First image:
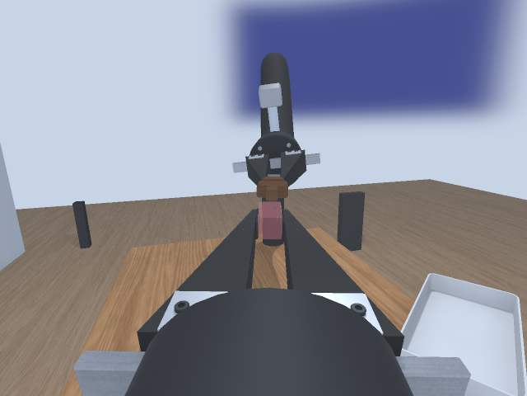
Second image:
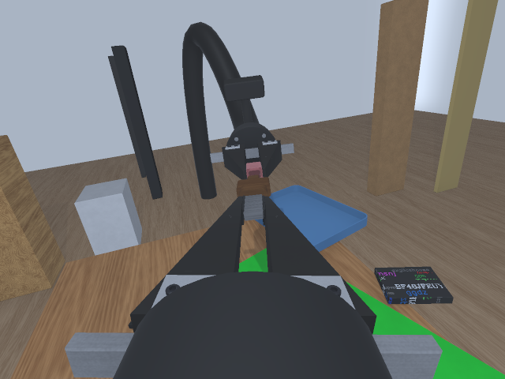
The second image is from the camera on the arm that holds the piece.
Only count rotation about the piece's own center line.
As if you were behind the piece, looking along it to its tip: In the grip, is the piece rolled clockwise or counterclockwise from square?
counterclockwise

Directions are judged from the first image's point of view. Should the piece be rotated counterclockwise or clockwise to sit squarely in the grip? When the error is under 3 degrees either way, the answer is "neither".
counterclockwise
